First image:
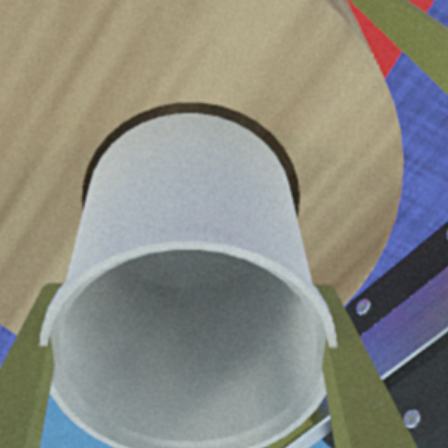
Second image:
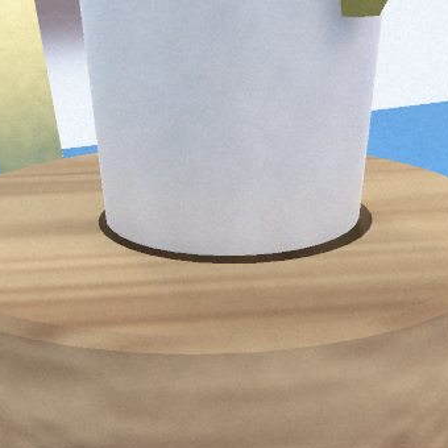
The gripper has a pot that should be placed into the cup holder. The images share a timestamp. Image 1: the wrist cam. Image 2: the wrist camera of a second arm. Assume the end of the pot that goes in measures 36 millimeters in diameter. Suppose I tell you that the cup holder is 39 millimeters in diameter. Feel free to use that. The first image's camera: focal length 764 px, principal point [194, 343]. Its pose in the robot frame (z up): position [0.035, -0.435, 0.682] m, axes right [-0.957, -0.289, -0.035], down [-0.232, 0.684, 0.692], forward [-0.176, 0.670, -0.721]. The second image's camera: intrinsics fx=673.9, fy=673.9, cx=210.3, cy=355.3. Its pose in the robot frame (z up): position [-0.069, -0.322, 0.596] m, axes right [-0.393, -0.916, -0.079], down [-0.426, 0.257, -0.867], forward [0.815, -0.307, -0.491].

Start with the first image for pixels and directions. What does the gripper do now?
It's lined up and straight, so push it straight in.
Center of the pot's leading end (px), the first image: [189, 209]
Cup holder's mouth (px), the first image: [190, 206]
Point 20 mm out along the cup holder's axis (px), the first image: [190, 272]
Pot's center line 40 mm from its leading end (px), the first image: [188, 360]
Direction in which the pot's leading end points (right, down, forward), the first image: [0.00, -0.66, 0.75]
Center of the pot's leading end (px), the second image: [231, 210]
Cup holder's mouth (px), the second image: [234, 213]
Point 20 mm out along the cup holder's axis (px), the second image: [234, 63]
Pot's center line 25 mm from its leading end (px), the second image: [230, 16]
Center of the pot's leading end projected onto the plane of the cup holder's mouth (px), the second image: [231, 213]
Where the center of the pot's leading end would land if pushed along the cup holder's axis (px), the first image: [189, 208]
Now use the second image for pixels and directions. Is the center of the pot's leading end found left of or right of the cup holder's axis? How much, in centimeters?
Left, 0.04 cm
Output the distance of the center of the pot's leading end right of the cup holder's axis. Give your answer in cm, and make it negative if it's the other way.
-0.04
